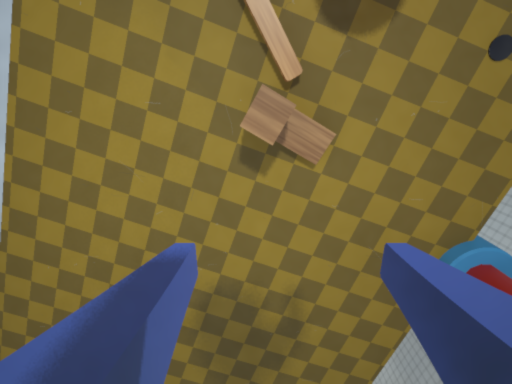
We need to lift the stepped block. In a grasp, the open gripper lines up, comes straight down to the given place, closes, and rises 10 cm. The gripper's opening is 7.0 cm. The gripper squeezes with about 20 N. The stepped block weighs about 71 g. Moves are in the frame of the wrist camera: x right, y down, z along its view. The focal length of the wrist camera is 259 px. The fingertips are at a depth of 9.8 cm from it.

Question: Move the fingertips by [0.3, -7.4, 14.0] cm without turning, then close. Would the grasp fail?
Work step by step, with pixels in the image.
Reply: Open fingertips: [234, 139] and [310, 138]
Their height above the table: 5.6 cm
Way in: clear.
The fingers overlap it by 1.3 cm from their tips.
They meet a corner or a slope.
That's too steep for friction to hold.
Answer: Yes.

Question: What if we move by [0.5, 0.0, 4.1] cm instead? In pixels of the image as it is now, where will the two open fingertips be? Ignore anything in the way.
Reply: [222, 239] and [353, 239]

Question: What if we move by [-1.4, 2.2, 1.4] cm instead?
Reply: [171, 300] and [333, 301]

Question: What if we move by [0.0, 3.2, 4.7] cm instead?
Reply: [215, 293] and [341, 294]

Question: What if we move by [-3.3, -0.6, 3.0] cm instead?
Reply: [144, 232] and [285, 232]
